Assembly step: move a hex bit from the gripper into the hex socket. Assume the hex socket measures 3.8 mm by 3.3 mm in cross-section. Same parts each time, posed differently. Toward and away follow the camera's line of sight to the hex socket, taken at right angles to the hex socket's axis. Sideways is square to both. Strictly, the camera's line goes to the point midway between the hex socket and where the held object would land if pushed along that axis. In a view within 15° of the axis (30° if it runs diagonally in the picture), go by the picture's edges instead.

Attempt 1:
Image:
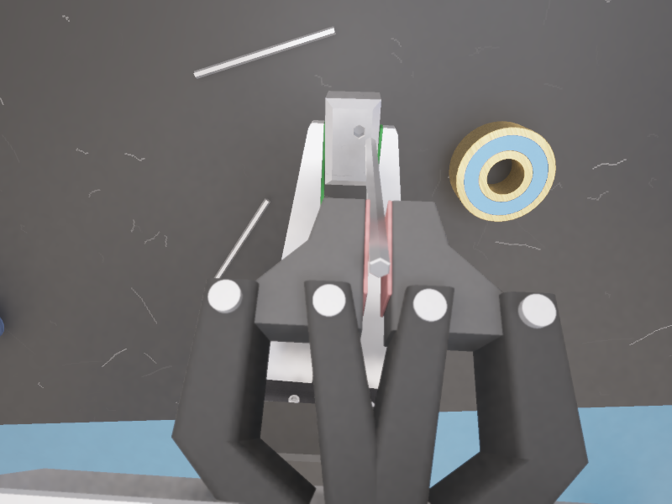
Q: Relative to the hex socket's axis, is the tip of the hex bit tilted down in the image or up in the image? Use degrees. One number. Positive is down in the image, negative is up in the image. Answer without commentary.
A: 0

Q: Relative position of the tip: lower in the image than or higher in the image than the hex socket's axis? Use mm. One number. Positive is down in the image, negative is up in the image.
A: 1.3
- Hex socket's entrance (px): (358, 131)

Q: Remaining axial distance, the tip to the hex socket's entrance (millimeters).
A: Hard to tell when looking along the axis: about 3 to 17 mm. A side view would settle it.

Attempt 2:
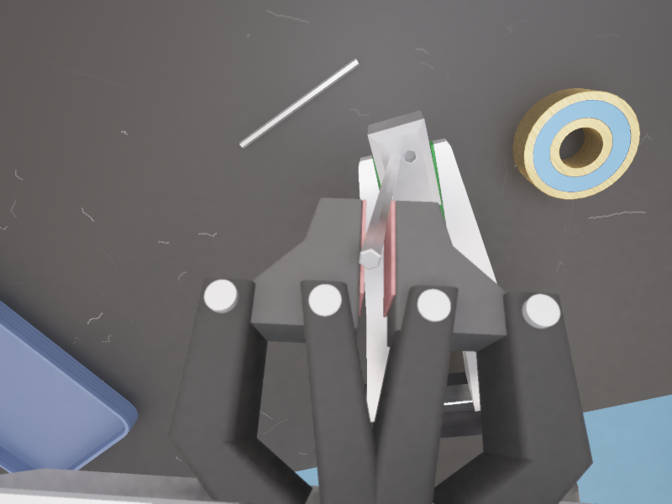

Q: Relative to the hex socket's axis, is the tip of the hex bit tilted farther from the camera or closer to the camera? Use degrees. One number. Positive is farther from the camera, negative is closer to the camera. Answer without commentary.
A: 5
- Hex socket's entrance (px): (410, 157)
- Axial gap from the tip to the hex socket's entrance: 0.3 mm

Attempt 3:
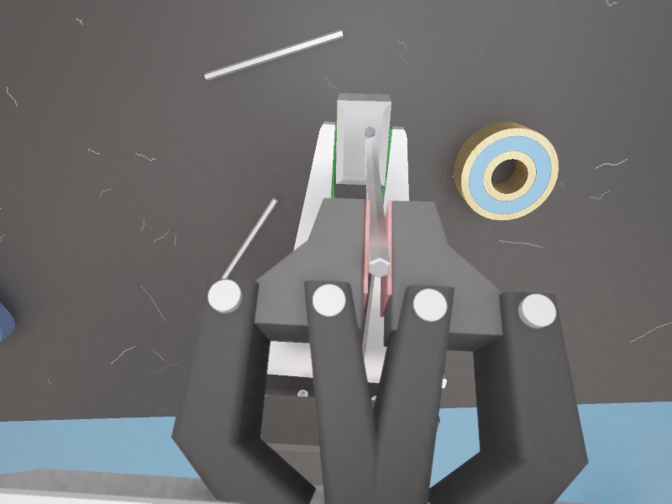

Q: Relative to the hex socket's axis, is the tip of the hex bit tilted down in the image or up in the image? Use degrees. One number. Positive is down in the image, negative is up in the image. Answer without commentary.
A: 0

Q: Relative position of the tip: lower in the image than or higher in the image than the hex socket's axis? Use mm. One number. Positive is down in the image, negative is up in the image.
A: 0.0
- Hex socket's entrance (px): (369, 133)

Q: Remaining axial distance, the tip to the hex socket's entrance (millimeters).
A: Hard to tell when looking along the axis: about 7 to 22 mm. A side view would settle it.

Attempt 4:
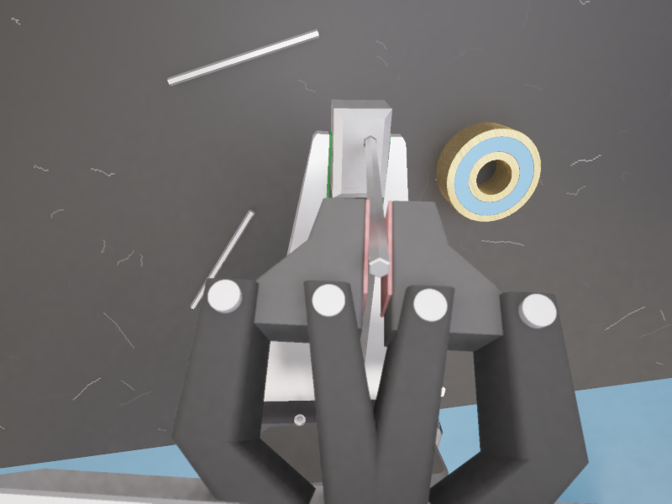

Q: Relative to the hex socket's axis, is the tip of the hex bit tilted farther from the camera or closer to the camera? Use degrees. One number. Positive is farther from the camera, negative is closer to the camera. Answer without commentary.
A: 4

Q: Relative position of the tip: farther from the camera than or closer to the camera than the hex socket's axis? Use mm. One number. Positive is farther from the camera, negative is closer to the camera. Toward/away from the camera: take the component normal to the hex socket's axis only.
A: -0.1
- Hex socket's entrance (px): (370, 142)
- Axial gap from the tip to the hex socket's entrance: 0.5 mm
